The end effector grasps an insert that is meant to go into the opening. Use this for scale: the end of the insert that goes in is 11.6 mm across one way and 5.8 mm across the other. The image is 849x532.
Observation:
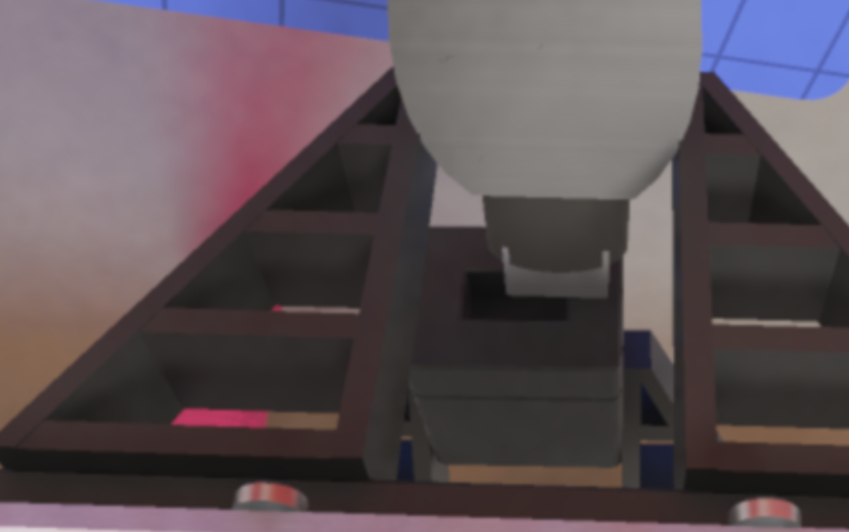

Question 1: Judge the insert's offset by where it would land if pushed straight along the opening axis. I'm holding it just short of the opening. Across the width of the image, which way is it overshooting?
To the right.
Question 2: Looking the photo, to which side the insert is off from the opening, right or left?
Right
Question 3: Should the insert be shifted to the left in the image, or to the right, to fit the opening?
It should be shifted to the left.
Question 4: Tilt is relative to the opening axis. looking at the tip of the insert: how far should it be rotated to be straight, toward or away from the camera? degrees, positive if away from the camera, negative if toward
+4°
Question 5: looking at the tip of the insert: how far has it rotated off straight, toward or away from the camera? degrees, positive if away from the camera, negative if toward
-4°
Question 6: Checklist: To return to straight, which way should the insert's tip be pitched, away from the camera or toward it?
The tip should be pitched 4° away from the camera.
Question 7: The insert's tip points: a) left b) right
a
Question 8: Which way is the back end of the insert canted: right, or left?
It's canted right.
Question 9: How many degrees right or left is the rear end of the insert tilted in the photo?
2° right.
